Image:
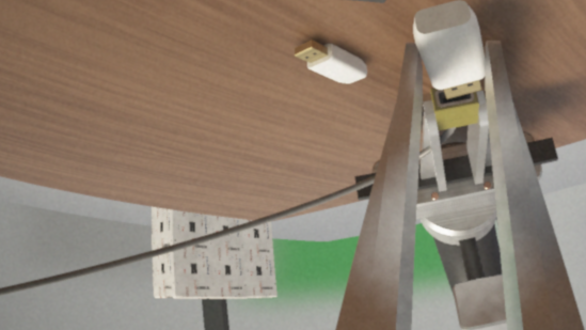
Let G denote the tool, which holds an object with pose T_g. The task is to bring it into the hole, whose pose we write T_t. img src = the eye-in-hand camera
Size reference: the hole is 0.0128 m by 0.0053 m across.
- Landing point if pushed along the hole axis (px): [462, 119]
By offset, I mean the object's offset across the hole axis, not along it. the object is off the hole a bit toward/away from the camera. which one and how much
toward, 10.4 mm
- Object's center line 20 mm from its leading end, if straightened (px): [463, 62]
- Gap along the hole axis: 31.1 mm
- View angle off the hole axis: 22.5 deg
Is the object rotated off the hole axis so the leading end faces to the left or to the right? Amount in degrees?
7.6 deg right
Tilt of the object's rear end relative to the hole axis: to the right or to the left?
Left
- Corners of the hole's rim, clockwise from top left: [437, 92], [468, 86], [471, 98], [440, 104]
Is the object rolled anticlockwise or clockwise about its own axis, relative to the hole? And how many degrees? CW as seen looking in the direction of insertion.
1.1 deg anticlockwise
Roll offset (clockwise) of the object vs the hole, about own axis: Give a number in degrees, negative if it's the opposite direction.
-1.1
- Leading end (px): [463, 88]
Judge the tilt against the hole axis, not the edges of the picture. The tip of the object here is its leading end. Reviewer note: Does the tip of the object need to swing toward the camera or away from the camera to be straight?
The tip needs to swing 3.9° away from the camera.
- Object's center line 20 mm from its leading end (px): [454, 58]
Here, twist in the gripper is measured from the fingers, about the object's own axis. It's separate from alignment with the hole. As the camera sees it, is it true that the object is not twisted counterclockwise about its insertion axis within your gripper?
No
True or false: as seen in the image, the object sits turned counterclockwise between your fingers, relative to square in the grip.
True
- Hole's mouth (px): [454, 95]
